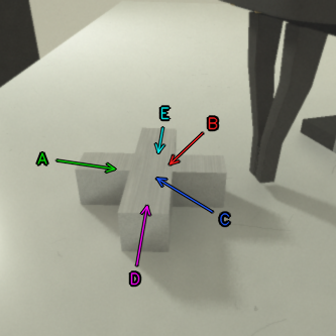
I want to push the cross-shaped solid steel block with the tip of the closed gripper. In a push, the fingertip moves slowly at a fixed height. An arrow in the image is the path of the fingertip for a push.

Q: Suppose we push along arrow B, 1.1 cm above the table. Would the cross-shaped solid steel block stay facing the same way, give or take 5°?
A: No
